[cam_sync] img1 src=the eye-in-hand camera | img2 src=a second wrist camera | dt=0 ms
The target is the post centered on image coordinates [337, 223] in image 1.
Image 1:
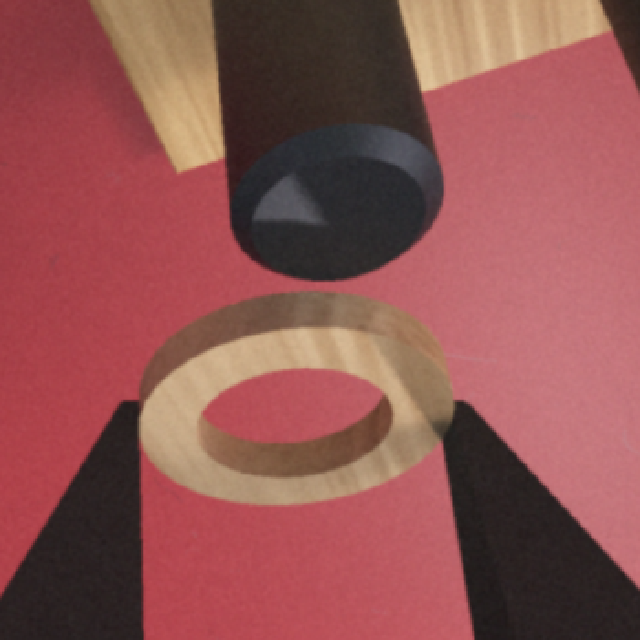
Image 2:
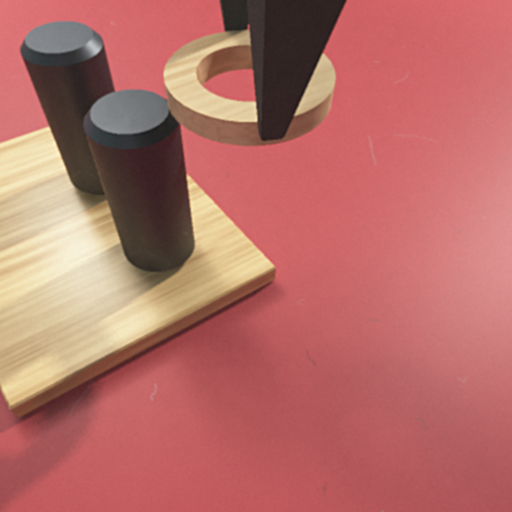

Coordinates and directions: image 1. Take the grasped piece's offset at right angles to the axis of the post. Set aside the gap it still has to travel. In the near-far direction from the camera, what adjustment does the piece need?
Move it nearer the camera.
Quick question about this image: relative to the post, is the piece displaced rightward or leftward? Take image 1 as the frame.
It's displaced leftward.
